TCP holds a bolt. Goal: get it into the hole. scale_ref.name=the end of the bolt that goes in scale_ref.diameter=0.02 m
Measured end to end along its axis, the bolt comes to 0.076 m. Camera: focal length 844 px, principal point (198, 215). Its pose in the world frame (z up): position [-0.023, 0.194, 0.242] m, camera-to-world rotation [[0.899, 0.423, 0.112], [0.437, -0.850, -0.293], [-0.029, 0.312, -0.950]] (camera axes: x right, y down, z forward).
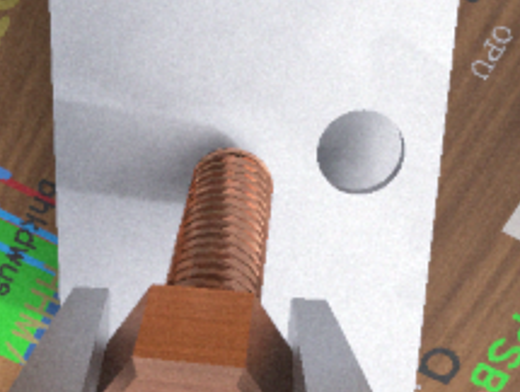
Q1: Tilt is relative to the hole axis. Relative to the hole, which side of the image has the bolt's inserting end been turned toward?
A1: Right
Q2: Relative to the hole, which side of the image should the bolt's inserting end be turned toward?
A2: Left
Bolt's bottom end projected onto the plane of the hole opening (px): (232, 176)
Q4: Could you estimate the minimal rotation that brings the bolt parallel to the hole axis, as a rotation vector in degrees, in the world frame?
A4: [-19, -2, 0]
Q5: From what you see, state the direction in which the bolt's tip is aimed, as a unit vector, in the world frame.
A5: [-0.04, 0.33, -0.94]
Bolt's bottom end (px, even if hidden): (232, 181)
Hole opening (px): (360, 153)
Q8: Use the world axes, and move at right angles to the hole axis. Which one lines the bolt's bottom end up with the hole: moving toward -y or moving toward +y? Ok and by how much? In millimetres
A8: 18.9 mm +y
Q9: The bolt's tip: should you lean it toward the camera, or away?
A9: away
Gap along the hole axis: 4.1 mm
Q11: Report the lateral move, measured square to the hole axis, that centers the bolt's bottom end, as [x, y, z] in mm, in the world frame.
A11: [24.9, 18.9, 0.0]
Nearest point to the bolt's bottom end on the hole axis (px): (363, 157)
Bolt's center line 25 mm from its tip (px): (221, 246)
